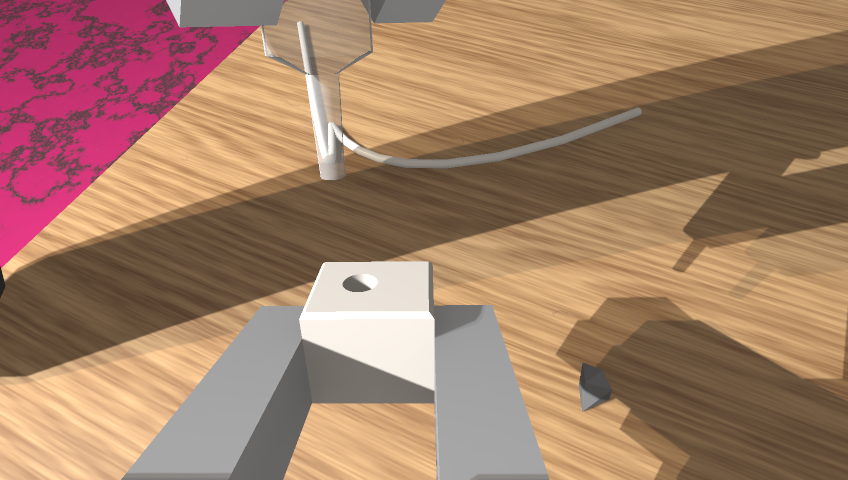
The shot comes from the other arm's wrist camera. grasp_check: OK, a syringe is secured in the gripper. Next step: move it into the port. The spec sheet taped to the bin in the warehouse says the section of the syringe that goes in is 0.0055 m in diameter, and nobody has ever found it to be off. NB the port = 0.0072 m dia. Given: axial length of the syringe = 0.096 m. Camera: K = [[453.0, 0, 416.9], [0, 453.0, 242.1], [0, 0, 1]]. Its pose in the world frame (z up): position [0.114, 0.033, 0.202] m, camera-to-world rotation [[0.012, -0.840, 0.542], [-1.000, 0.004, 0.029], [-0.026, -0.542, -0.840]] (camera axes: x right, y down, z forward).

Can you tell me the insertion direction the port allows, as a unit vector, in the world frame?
[-0.52, 0.00, -0.86]
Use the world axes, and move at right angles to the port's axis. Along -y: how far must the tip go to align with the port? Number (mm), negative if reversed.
3
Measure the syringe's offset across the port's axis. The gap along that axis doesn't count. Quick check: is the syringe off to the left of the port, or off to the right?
It's off to the left.
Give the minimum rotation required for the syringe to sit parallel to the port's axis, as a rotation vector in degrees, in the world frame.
[0, 0, 0]
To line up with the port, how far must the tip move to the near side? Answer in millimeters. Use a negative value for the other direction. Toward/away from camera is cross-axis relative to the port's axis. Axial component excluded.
-1
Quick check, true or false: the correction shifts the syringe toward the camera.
False
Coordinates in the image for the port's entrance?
(360, 282)
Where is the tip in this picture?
(333, 176)
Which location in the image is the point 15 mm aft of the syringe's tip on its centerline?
(323, 89)
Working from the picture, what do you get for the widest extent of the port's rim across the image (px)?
35
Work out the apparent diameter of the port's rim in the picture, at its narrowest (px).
18
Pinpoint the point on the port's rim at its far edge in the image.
(359, 274)
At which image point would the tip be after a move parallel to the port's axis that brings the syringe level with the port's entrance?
(344, 287)
